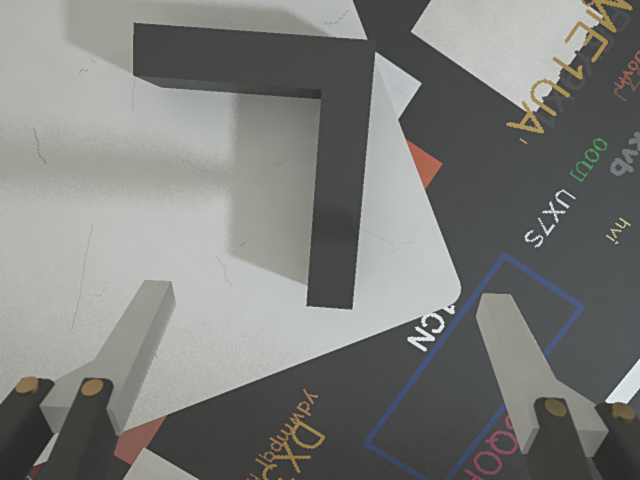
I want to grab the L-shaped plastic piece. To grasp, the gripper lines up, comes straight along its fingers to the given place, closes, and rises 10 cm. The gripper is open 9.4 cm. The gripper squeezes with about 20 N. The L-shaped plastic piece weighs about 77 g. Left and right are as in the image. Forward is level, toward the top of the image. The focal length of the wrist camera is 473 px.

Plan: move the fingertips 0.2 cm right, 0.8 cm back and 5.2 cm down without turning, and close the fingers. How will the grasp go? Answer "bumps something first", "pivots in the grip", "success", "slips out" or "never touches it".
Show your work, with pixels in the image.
Open fingertips: [221, 276] and [445, 285]
Their height above the table: 1.2 cm
Way in: clear.
The fingers overlap it by 1.8 cm from their tips.
Width at the pads: 1.7 cm
Once gripped, the pads press on it head-on.
Weight: about 77 g
Center of mass: [297, 132]
The pads can hold that.
Answer: success

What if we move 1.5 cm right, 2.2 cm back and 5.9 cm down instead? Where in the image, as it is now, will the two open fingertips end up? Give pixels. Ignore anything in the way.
[255, 304] and [470, 313]

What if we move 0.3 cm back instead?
[174, 304] and [478, 316]
